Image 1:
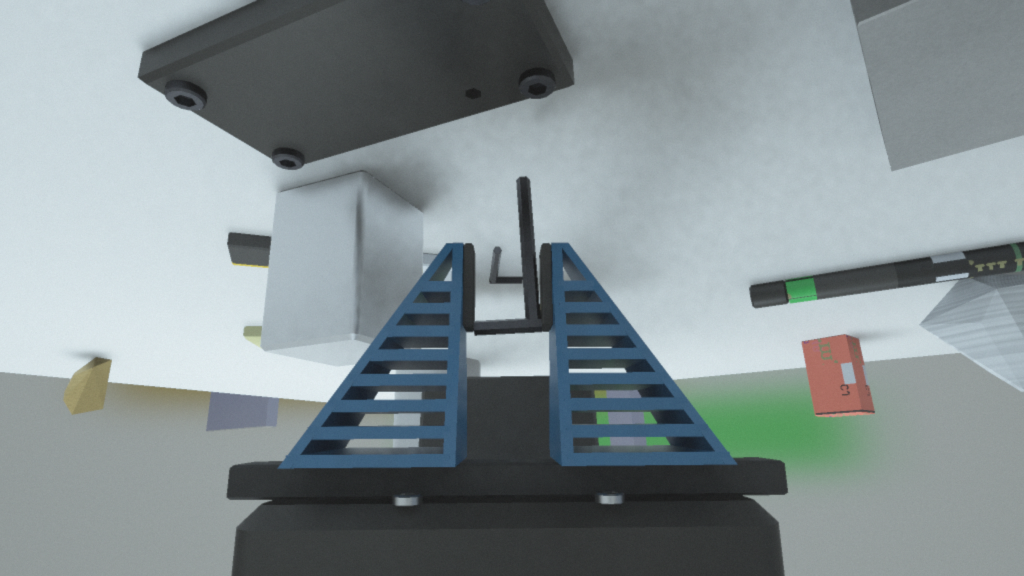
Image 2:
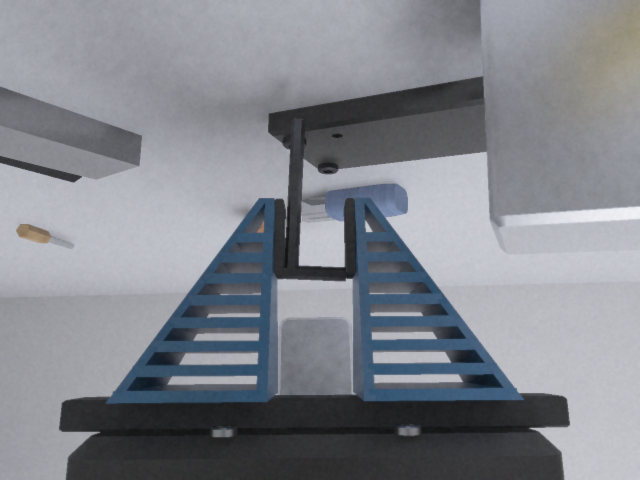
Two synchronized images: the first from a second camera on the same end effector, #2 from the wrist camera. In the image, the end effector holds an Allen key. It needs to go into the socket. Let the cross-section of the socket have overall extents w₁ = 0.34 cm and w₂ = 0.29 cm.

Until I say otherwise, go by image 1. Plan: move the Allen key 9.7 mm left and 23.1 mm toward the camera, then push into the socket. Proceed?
Not yet. Swing the Allen key's back end 4.0 degrees away from the camera, pivoting on its tip. Turn it 23.8 degrees counterclockwise, as seen from its back end. Then make that move, and push it straight in.
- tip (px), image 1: (523, 179)
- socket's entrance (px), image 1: (473, 93)
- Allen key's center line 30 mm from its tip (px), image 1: (532, 305)
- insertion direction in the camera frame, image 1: [-0.03, -0.95, 0.30]
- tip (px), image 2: (298, 120)
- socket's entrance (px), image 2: (337, 135)
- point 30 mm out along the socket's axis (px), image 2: (336, 244)
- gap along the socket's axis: 5.6 mm
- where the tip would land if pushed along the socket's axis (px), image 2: (298, 97)
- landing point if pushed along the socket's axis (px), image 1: (522, 157)
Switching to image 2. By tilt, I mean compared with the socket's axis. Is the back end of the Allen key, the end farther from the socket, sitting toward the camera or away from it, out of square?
Away from it
